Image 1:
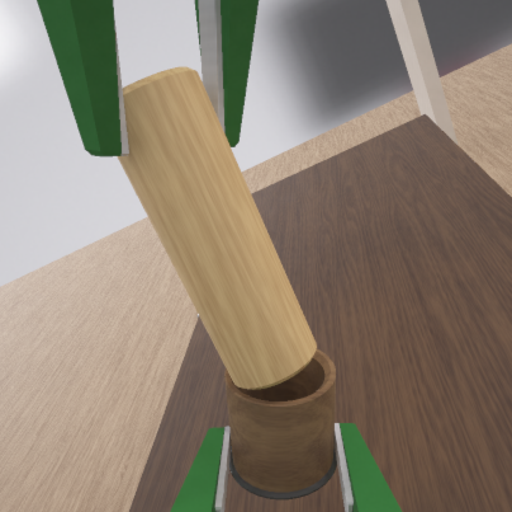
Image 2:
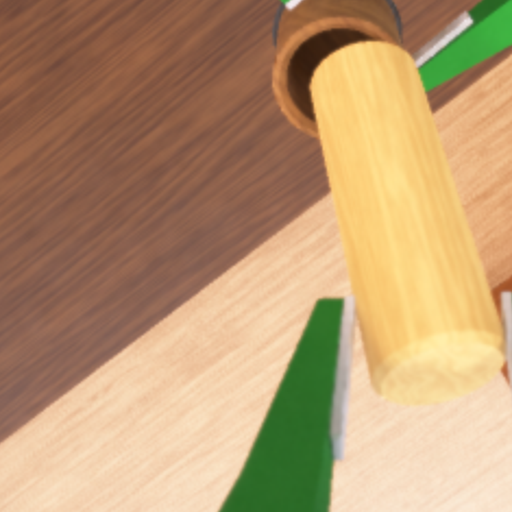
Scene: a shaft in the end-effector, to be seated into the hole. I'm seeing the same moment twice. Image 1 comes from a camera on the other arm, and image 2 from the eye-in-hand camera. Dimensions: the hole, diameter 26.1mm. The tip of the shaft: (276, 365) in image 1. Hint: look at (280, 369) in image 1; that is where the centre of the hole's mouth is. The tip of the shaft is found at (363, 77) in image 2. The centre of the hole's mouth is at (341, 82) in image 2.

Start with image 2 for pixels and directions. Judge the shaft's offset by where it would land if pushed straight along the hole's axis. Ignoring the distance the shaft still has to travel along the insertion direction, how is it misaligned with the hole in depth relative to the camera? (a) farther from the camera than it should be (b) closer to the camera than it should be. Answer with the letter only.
b
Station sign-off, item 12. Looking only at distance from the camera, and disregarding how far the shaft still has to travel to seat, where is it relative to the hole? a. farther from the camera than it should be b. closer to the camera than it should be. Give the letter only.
b
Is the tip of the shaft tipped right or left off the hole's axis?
Left
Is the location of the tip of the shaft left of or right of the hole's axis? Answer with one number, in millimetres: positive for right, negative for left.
5.3
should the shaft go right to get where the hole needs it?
no
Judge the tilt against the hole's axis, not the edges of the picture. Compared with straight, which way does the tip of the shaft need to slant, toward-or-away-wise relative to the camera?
Away from the camera
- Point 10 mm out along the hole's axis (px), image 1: (279, 340)
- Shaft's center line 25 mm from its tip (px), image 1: (238, 285)
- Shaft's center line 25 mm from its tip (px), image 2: (385, 158)
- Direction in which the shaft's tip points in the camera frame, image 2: [-0.23, -0.72, 0.66]
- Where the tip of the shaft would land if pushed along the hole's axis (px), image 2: (362, 68)
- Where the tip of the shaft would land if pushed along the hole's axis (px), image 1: (277, 382)
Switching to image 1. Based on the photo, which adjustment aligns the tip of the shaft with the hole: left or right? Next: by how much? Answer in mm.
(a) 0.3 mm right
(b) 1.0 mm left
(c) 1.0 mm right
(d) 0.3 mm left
c
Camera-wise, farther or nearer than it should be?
Nearer
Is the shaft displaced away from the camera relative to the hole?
No
